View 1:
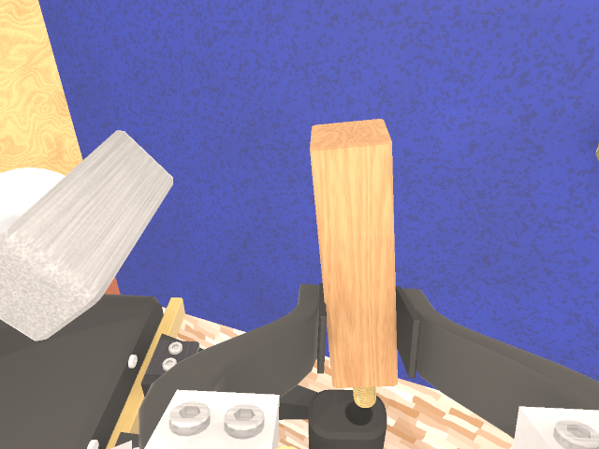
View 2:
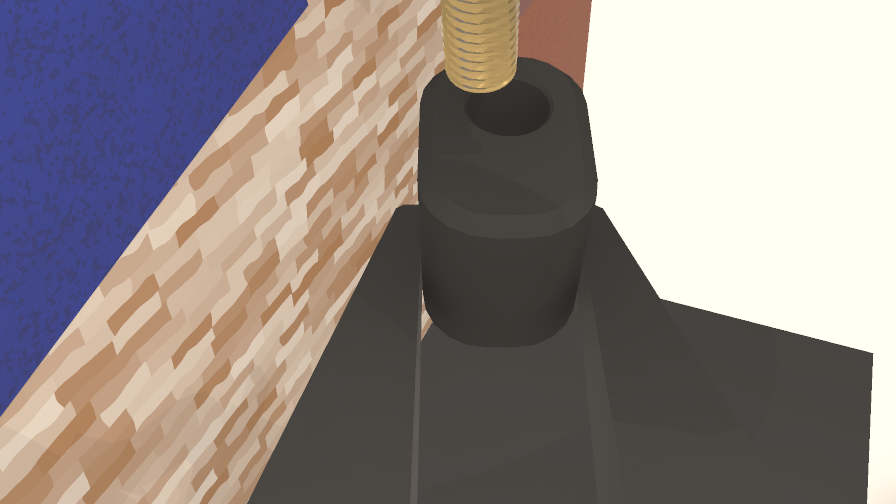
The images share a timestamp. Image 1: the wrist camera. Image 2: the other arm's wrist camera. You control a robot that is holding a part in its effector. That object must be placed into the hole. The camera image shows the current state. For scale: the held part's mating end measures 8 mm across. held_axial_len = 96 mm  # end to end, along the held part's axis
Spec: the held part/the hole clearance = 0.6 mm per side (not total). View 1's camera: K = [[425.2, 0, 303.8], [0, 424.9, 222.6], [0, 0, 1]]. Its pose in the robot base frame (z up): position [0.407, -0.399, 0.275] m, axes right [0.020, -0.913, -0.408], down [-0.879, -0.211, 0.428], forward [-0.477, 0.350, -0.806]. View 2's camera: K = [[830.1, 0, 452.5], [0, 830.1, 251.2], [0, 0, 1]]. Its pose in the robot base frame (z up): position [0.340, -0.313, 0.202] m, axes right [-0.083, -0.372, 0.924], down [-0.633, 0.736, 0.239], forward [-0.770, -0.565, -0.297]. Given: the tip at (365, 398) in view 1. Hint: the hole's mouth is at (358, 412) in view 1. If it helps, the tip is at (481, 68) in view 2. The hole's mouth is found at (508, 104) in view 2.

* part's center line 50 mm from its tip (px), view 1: (358, 287)
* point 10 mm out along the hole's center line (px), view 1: (360, 394)
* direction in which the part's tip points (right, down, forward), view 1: [0.11, 0.85, 0.51]
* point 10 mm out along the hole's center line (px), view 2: (513, 29)
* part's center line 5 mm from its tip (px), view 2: (480, 33)
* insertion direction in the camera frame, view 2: [0.00, 0.61, 0.79]
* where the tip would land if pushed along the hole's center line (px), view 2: (480, 90)
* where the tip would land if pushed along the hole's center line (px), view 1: (364, 404)
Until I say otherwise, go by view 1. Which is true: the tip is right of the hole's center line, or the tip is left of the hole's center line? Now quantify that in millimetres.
right, 2 mm
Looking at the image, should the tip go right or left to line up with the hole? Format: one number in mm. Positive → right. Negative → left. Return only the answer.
-2
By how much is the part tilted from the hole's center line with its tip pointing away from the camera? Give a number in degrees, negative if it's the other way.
-1
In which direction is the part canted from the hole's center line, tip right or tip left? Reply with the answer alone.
right
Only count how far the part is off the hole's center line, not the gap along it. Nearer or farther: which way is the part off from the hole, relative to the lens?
Farther
